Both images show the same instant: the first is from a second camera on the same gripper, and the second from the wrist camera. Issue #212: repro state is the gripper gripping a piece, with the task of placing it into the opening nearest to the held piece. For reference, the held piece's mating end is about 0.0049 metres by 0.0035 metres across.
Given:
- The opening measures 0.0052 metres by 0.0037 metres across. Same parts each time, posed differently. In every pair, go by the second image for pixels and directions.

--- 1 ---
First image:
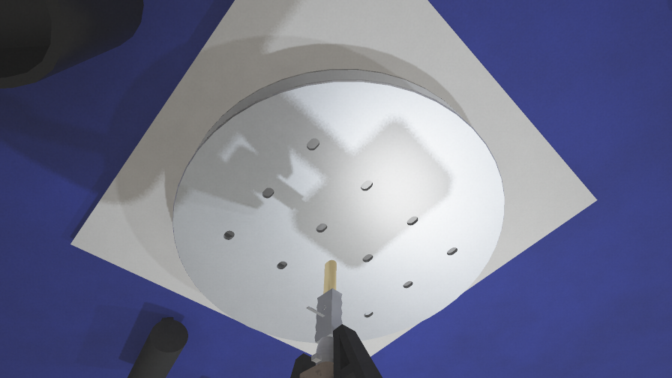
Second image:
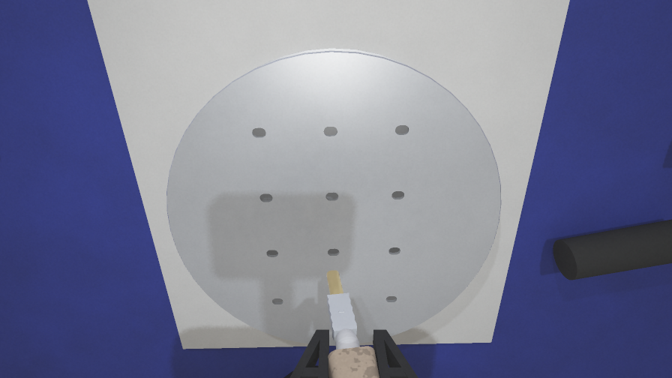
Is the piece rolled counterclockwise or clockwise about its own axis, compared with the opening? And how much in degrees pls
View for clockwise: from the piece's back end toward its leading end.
Clockwise, 1°
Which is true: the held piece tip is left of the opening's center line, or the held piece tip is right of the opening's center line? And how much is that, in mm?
Left, 0.4 mm
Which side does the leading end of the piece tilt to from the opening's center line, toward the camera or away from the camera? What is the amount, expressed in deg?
0°
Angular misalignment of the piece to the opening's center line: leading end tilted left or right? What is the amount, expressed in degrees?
Left, 7°
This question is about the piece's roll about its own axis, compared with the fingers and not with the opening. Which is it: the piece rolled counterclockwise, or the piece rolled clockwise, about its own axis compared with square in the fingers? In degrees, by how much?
0°
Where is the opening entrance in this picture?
(333, 252)
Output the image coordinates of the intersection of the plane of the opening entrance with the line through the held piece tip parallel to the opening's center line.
(332, 246)

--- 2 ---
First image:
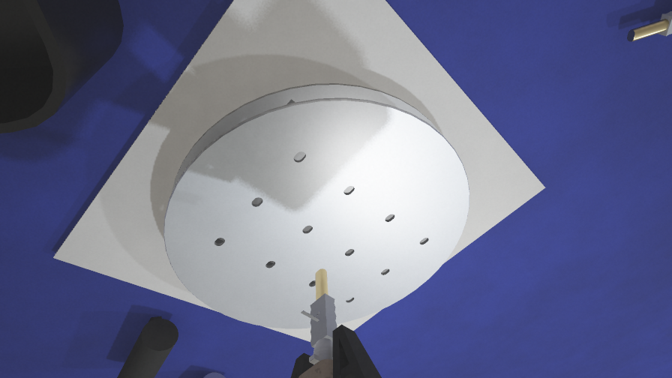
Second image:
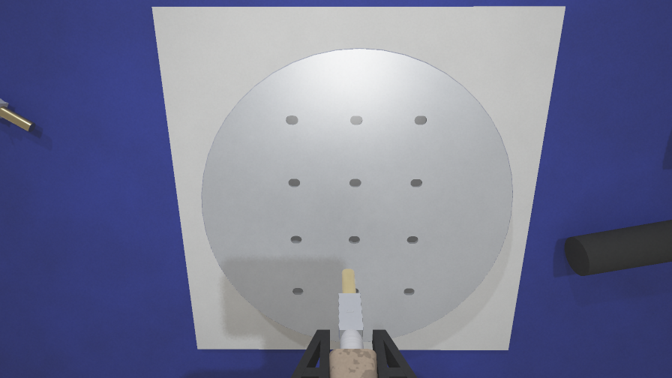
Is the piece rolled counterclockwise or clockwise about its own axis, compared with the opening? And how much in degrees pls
0°
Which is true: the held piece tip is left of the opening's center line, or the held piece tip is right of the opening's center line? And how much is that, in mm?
Left, 3.7 mm
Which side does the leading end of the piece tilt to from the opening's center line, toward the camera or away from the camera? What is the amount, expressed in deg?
Toward, 9°
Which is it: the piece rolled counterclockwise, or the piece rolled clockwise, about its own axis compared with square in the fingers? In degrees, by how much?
0°
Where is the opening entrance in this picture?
(354, 239)
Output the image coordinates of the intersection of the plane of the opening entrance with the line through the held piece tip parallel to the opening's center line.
(346, 241)

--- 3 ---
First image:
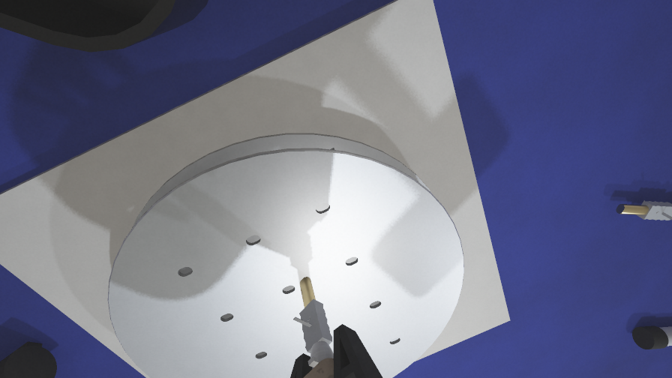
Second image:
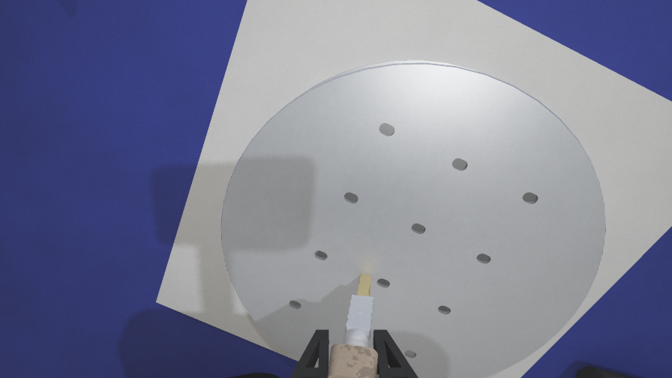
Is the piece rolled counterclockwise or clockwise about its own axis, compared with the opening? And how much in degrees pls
Counterclockwise, 24°
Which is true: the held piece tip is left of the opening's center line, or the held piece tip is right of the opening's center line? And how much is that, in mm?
Left, 6.9 mm
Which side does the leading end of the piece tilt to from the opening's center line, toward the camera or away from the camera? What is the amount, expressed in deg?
Away, 2°
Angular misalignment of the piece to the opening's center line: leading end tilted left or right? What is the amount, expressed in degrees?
Right, 3°
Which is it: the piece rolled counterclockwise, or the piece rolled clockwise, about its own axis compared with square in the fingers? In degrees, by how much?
0°
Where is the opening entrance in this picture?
(383, 283)
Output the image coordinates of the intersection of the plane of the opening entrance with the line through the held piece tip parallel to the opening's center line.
(365, 277)

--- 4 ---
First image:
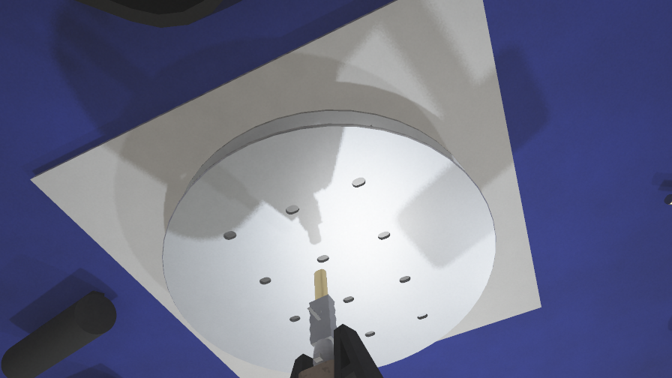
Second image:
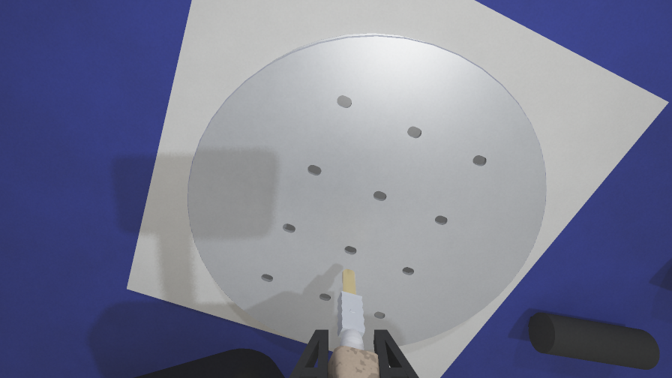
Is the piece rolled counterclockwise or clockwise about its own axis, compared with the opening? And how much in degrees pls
Counterclockwise, 5°
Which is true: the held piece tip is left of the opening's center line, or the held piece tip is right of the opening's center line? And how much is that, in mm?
Left, 1.2 mm
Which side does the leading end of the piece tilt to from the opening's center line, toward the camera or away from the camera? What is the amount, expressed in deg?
Away, 1°
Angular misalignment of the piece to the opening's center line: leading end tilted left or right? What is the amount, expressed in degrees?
0°
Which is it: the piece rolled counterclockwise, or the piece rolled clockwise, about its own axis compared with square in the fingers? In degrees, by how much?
Clockwise, 18°
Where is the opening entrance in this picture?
(350, 250)
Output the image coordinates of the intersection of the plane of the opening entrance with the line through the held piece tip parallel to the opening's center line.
(347, 256)

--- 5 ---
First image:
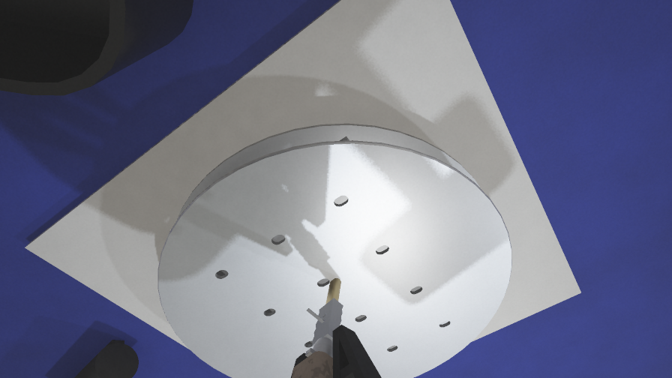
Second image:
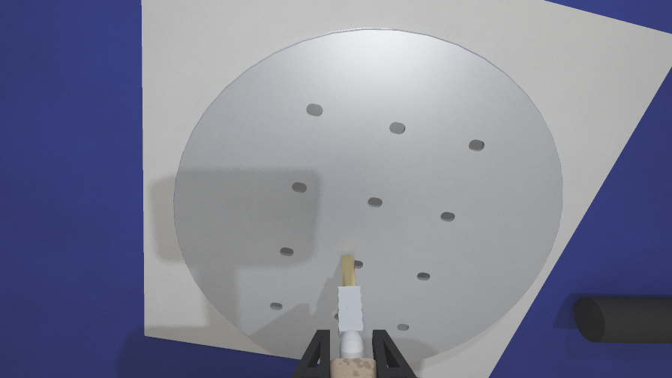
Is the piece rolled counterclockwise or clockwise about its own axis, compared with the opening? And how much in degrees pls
Counterclockwise, 12°
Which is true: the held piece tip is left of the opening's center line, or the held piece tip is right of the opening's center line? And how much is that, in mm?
Left, 3.2 mm
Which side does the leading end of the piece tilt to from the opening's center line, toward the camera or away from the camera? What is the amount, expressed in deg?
Toward, 14°
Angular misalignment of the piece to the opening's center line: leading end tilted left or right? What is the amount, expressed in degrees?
Right, 1°
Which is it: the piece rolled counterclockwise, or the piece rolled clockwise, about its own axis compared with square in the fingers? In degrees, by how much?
0°
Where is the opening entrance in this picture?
(356, 264)
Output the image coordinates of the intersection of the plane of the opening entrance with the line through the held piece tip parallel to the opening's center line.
(347, 257)
